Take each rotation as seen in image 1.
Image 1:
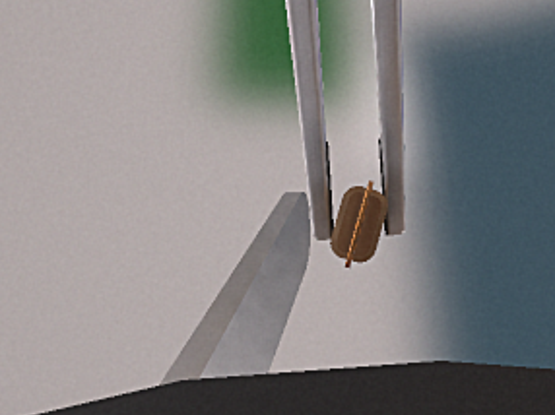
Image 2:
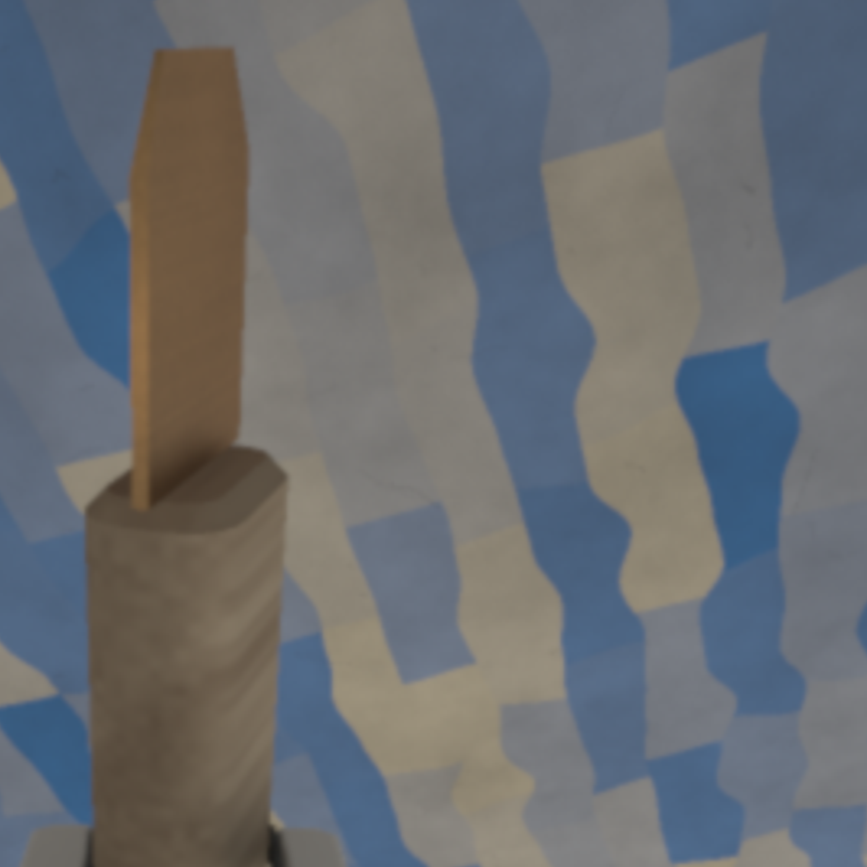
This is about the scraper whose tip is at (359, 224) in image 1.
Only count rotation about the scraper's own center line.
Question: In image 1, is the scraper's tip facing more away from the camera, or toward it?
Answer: Toward
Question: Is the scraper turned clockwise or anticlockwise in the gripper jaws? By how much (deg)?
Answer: 19.4° clockwise
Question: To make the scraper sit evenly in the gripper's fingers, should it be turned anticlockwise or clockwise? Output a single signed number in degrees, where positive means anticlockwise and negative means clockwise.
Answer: 19.4
